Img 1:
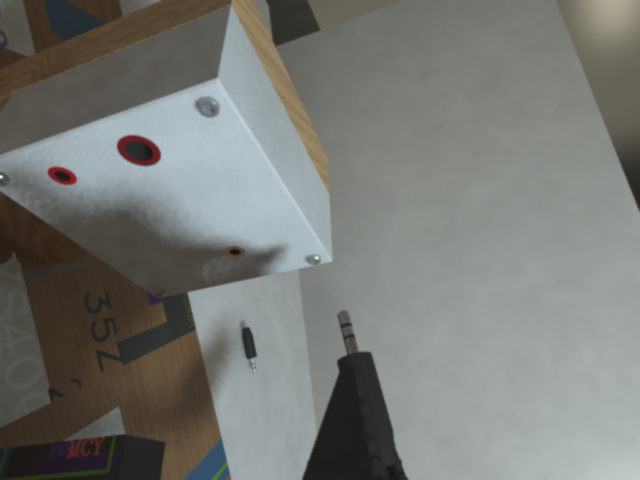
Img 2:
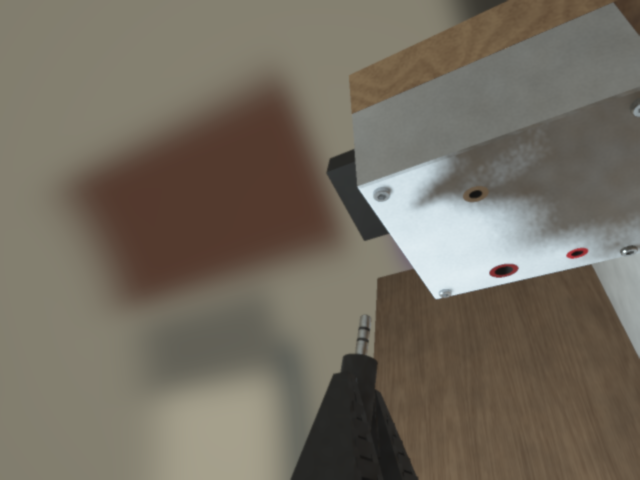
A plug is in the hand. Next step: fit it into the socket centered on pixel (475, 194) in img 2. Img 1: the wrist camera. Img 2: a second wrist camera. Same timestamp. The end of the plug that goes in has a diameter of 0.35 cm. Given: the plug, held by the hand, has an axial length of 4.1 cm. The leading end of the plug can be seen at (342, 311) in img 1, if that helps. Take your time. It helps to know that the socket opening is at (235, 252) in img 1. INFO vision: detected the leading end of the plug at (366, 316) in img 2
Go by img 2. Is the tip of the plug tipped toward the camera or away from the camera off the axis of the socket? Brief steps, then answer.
Tip at (366, 316)
10 mm back along its center line: (361, 347)
If it were straight, that would be at (368, 348)
The difference has a component of 1.1 px toward the camera
At about 1.38 px/mm, that's 1.1 / 1.38 = 0.8 mm
Its rear end leans asin(0.8 / 10) = 5° that way, so its tip points away from the camera
So: away

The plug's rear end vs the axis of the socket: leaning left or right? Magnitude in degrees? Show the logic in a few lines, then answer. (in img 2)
Tip at (366, 316)
10 mm back along its center line: (361, 347)
If it were straight, that would be at (368, 348)
The difference has a component of 6.0 px left
At about 3.44 px/mm, that's 6.0 / 3.44 = 1.7 mm
Its rear end leans asin(1.7 / 10) = 10° that way, so its tip points right
So: left, 10°

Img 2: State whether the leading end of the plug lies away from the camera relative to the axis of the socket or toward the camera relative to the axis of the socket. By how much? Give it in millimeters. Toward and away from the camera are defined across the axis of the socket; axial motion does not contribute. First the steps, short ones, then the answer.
Img 2: tip at (366, 316), socket at (475, 194)
Img 1: tip at (342, 311), socket at (235, 252)
Let g be the gap along the axis, d the offset away from img 2's camera, and s the offset to the right in img 2
s ≈ -38.0 mm
In img 2 it looks 26.4 mm out along the axis: 0.79 g + 0.6 d + 0.1 s = 26.4
In img 1 it looks 14.5 mm out along the axis: 0.84 g - 0.52 d + 0.18 s = 14.5
Solving: g = 31.2 mm, d = 9.3 mm
So: away, 9.3 mm

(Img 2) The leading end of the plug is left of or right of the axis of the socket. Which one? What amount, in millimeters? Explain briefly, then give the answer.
Tip at (366, 316), socket at (475, 194)
Gap along the axis ≈ 31.5 mm
Pushed straight in, it lands at (359, 231)
Its miss has a component of 120.0 px left
Scale that way ≈ 3.16 px/mm
Offset = 120.0 / 3.16 = 38.0 mm
So: left, 38.0 mm
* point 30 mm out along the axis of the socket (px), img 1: (226, 329)
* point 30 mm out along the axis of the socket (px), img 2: (499, 279)
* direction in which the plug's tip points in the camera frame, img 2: [0.18, -0.79, 0.58]
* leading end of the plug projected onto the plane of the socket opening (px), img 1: (337, 226)
